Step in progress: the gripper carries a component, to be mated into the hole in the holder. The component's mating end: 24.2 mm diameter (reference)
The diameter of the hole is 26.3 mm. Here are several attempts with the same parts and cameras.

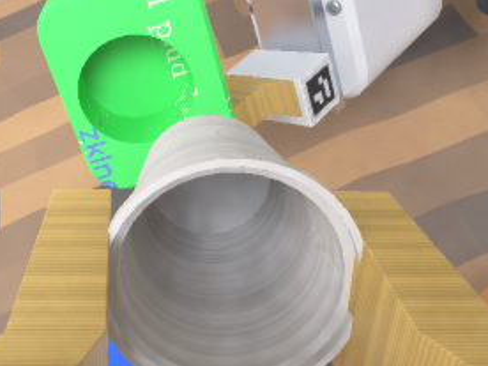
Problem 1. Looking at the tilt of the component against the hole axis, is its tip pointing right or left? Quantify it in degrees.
Right, 1.7 degrees

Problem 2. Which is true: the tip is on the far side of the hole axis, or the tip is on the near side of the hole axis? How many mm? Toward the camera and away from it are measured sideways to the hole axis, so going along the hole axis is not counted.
Far side, 7 mm

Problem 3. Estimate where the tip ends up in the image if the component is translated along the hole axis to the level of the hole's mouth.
(192, 110)

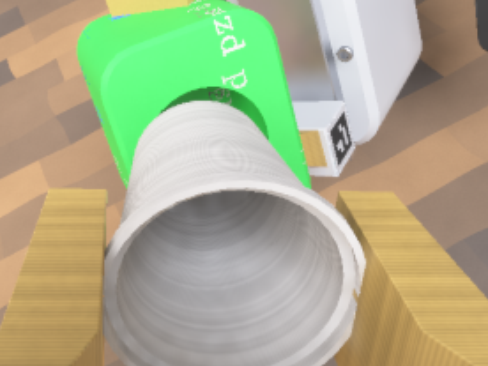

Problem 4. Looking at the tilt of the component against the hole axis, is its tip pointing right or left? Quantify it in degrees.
Right, 10.9 degrees

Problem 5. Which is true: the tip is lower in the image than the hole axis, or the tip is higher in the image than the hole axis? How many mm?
Higher, 2 mm

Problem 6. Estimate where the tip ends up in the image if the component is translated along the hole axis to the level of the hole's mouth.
(182, 140)
